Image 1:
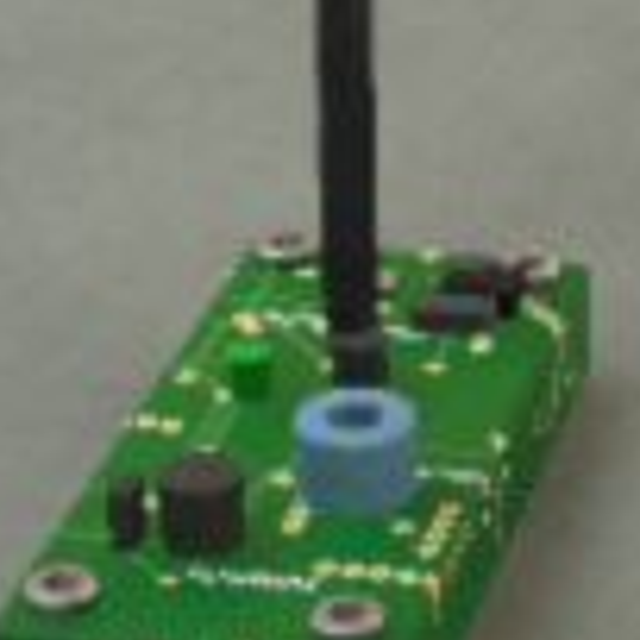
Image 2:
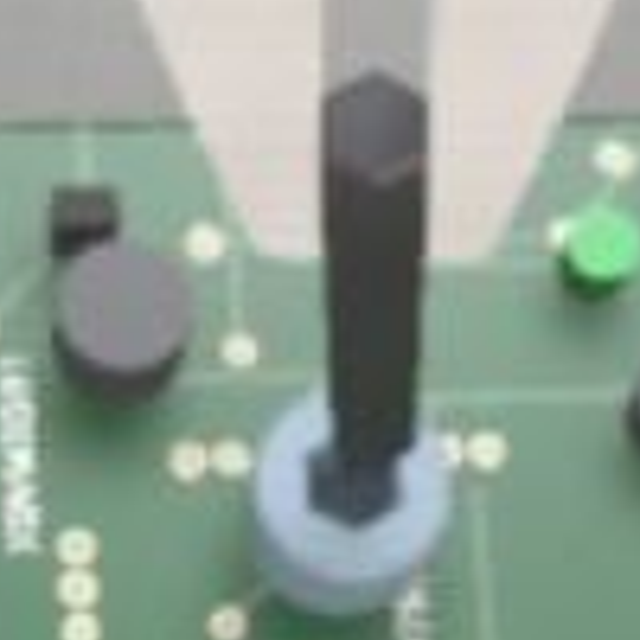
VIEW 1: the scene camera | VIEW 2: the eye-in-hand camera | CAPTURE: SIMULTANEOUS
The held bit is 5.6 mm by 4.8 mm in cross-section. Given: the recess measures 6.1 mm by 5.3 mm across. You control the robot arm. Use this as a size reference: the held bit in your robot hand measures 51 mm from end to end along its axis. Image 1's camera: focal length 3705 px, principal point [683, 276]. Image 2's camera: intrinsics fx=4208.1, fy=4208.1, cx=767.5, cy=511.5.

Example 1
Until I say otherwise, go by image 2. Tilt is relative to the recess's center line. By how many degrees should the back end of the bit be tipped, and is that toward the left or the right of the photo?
5°, toward the right.
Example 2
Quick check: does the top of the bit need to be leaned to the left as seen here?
No.
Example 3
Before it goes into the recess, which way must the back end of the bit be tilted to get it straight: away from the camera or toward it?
The back end must be tilted 5° away from the camera.
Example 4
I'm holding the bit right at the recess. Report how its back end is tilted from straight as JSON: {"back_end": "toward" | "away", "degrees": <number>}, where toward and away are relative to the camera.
{"back_end": "toward", "degrees": 5}
